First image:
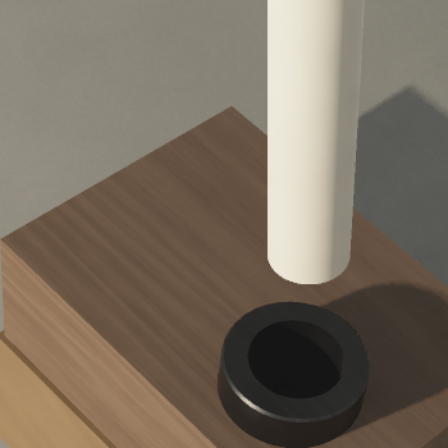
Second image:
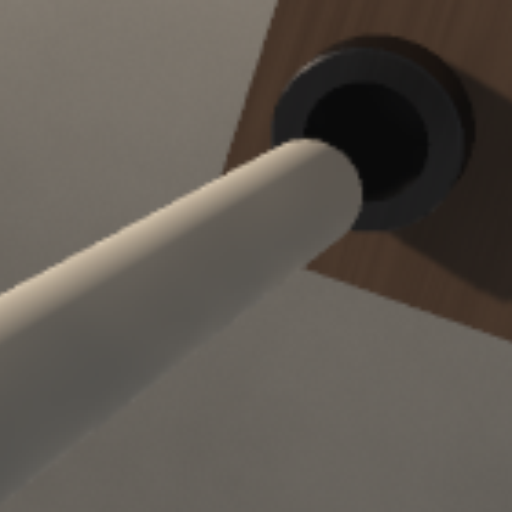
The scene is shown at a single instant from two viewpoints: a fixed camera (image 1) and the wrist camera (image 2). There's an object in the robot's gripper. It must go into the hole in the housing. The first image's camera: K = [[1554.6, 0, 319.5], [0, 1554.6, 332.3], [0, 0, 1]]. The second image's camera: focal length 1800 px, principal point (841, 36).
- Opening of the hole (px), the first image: (296, 358)
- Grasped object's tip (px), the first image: (308, 254)
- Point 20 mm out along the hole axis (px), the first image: (313, 275)
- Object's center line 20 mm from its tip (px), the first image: (311, 148)
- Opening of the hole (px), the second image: (366, 142)
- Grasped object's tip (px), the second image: (306, 193)
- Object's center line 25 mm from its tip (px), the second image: (228, 245)
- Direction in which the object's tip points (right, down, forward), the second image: [-0.01, -0.10, 0.99]
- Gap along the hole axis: 24.0 mm
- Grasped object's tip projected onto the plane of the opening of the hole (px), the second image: (365, 132)
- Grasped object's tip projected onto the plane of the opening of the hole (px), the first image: (288, 355)

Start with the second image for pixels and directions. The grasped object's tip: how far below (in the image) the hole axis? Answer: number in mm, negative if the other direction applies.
-1.3

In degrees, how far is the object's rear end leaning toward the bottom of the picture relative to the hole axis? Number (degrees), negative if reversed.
-7

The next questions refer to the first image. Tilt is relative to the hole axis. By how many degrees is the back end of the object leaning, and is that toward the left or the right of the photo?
7°, toward the left.
